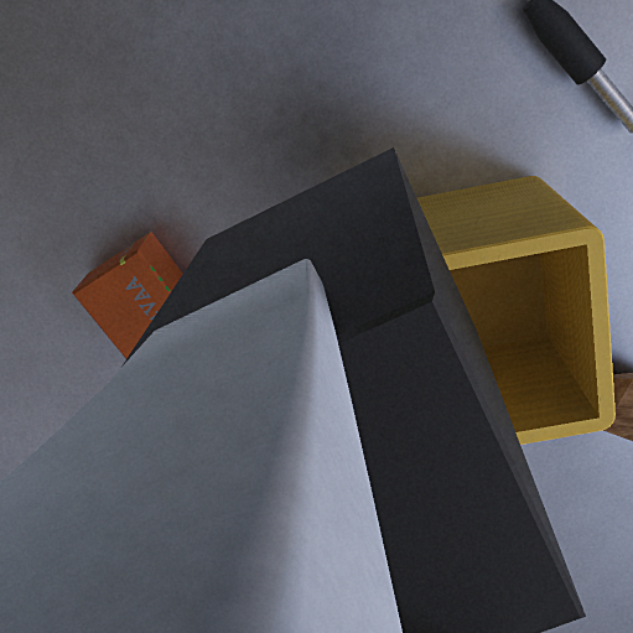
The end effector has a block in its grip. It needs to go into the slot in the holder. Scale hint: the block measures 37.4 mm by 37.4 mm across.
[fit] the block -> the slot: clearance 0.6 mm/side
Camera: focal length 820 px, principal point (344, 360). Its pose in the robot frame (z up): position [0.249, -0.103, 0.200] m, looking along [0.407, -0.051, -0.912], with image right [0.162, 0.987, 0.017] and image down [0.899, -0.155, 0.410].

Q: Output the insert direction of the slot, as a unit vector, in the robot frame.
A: [0.00, 0.00, -1.00]
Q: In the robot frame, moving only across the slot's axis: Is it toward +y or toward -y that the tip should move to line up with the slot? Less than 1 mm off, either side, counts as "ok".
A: +y
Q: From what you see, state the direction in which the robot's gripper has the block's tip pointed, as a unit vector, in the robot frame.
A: [0.03, 0.03, -1.00]
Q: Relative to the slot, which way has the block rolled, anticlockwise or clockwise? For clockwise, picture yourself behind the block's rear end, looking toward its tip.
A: anticlockwise
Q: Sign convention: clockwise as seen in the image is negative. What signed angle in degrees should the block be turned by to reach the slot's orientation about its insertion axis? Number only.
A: -15
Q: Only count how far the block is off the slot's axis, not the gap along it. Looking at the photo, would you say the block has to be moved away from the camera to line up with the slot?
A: Yes
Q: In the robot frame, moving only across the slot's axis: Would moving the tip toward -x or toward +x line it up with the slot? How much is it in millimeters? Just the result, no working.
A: +x, 22.3 mm
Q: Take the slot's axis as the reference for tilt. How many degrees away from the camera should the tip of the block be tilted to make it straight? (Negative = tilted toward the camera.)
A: -2°
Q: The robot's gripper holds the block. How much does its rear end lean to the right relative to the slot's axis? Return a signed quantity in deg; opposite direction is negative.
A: -1
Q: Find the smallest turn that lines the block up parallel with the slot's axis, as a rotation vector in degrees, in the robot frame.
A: [-1, 2, 0]
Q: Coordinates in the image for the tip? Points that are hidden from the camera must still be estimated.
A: (343, 284)
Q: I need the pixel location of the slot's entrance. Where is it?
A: (498, 352)
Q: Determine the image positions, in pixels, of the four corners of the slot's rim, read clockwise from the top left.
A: (389, 281), (587, 244), (599, 417), (419, 449)
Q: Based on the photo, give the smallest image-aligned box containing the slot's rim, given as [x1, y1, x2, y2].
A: [389, 244, 599, 449]
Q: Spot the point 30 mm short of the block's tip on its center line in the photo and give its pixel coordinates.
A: (341, 344)
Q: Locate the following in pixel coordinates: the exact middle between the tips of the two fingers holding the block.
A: (327, 460)
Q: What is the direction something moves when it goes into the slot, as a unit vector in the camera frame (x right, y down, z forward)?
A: [-0.02, -0.41, 0.91]
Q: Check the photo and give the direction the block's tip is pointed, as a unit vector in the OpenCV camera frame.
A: [0.01, -0.39, 0.92]
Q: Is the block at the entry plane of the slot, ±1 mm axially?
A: no
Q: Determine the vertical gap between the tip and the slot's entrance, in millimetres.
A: 7.8 mm
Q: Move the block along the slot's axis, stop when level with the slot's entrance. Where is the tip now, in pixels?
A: (343, 271)
